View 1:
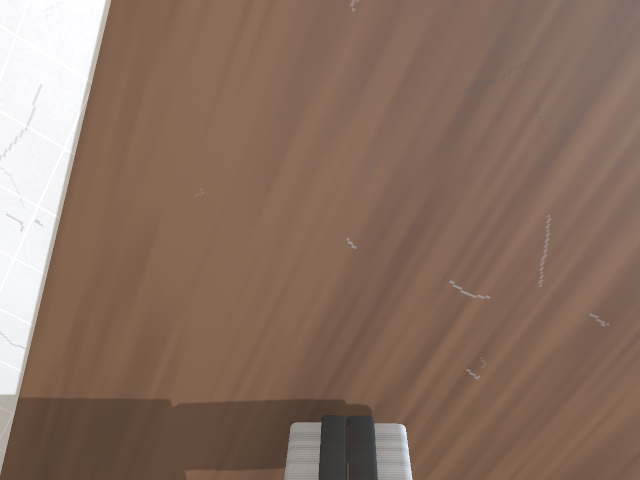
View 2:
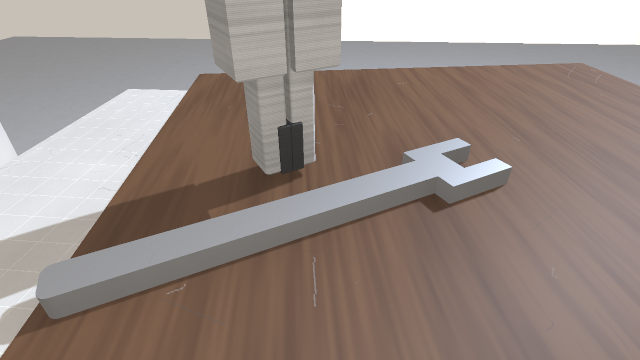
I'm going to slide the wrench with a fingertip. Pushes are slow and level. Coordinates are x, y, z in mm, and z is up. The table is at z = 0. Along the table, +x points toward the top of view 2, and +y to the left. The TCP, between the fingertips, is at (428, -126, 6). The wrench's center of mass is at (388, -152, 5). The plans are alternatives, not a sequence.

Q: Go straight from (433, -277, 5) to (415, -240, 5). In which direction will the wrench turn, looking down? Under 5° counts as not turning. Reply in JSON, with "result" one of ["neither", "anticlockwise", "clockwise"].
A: {"result": "neither"}

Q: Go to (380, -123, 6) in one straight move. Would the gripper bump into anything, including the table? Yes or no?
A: Yes

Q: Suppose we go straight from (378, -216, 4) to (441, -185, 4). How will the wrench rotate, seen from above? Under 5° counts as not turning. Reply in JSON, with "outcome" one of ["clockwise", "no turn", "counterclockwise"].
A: {"outcome": "counterclockwise"}
